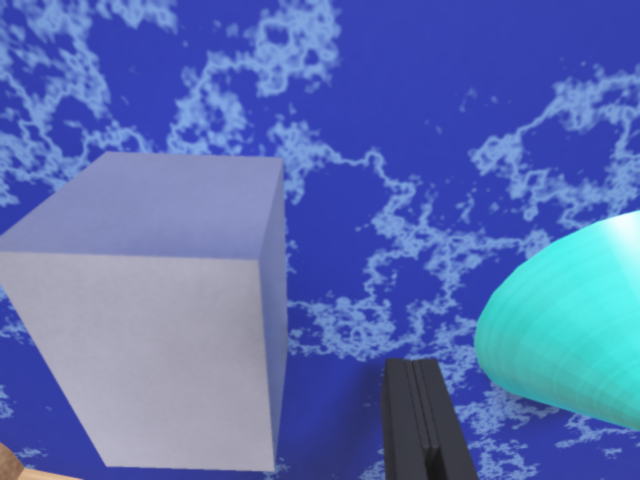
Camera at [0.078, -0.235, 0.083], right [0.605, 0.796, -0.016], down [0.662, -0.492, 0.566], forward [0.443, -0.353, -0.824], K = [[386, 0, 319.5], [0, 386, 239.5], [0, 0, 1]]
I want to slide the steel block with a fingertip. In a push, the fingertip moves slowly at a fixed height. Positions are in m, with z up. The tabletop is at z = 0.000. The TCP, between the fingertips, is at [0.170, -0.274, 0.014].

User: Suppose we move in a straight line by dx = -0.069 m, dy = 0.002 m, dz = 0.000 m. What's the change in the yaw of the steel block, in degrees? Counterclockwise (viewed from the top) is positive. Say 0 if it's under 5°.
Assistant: 21

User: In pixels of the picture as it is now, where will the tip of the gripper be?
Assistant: [247, 211]
